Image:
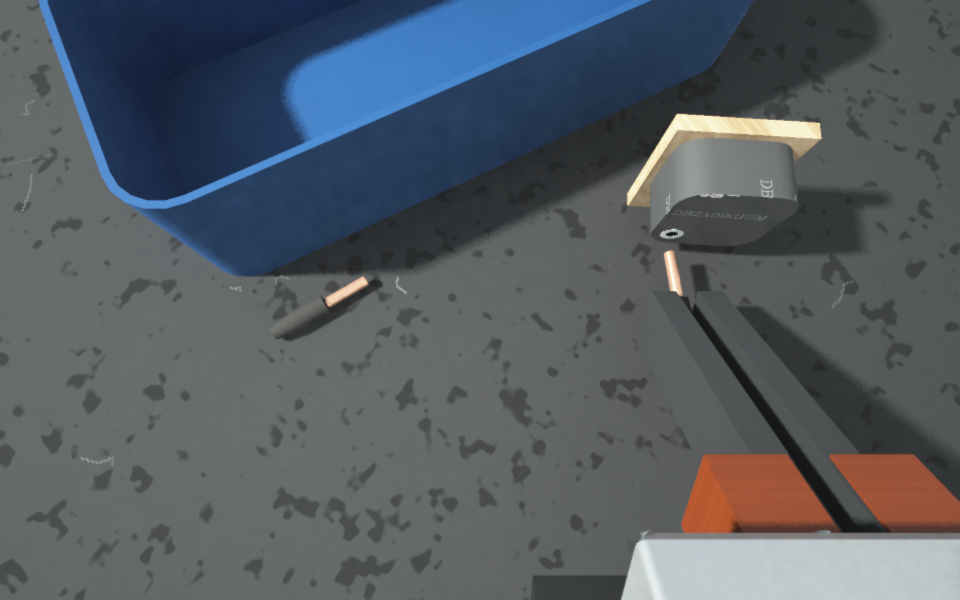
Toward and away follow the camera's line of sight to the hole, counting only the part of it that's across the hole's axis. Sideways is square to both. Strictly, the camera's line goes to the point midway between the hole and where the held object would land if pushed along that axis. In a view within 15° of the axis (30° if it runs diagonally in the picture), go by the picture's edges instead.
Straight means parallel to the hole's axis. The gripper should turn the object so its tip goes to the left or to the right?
So the tip goes to the right.
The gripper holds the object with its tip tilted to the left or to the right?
The tip is tilted to the left.
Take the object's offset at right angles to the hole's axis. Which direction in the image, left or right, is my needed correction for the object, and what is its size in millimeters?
Right, 1.0 mm
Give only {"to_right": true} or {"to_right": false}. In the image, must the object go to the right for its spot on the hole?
{"to_right": true}
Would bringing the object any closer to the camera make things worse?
No
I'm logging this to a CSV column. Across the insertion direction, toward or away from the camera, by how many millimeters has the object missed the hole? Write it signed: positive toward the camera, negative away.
-3.1
